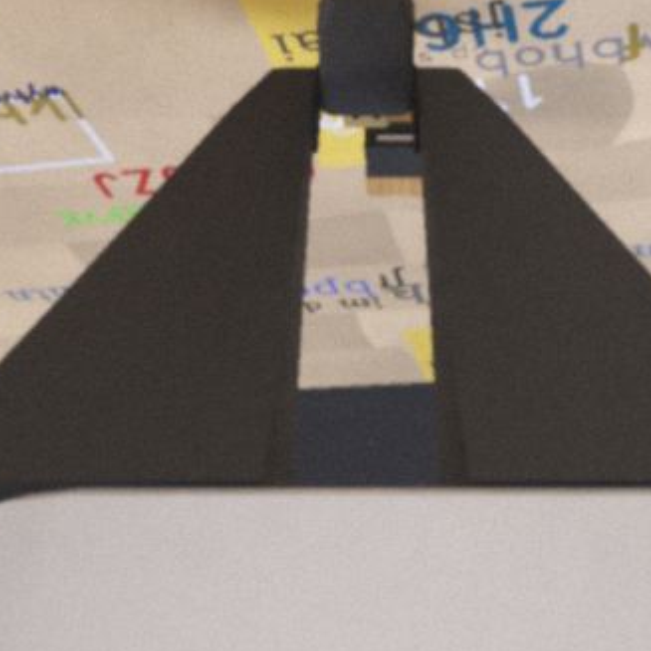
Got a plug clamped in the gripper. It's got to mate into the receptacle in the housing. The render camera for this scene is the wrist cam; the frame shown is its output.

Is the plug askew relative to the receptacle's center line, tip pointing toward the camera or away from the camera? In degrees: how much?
1° away
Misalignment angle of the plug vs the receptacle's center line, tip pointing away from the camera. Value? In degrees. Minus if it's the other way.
1
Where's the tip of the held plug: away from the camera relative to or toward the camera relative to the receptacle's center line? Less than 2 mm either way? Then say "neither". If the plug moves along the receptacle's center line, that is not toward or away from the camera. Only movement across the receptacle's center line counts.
neither
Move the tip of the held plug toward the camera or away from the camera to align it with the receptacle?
Toward
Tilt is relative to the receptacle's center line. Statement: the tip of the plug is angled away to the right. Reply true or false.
false
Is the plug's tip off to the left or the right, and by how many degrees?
The left, 4°
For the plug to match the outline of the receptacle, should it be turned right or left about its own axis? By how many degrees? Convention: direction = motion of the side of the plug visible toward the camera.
2° left
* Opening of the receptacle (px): (395, 134)
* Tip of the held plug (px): (366, 122)
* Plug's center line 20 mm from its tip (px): (366, 53)
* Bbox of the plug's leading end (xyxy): [343, 116, 389, 128]
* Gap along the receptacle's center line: 3 mm
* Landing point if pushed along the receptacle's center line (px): (367, 132)
